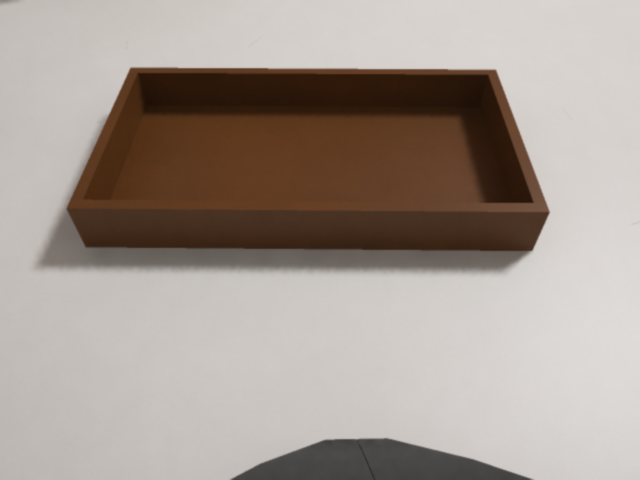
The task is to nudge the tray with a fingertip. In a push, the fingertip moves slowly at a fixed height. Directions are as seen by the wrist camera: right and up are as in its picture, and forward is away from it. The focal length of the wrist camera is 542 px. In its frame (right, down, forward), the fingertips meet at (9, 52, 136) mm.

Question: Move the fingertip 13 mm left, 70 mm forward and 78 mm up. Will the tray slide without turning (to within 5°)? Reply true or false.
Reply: true
